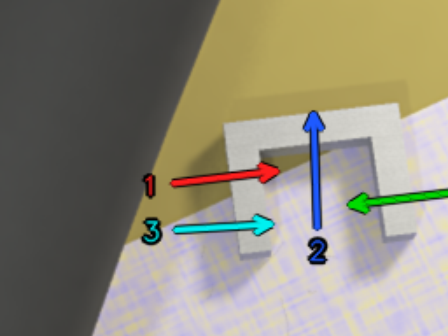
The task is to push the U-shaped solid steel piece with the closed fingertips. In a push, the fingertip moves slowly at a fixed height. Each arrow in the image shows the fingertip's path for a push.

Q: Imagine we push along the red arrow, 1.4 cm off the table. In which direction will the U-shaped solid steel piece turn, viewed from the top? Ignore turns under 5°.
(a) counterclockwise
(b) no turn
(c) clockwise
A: b
